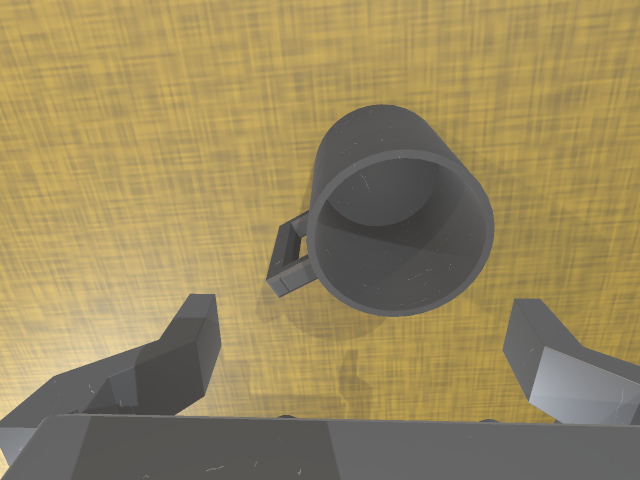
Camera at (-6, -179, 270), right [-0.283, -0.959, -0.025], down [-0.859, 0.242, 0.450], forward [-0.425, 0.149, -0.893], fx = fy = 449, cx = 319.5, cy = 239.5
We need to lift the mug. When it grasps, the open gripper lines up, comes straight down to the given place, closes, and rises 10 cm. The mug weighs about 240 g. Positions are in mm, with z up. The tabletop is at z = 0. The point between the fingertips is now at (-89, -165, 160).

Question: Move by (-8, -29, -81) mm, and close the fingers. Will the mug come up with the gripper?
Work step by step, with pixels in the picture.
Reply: Open fingertips: (322, 213) and (511, 215)
Their height above the table: 79 mm
Way in: a finger hits the mug at (321, 209).
Answer: No
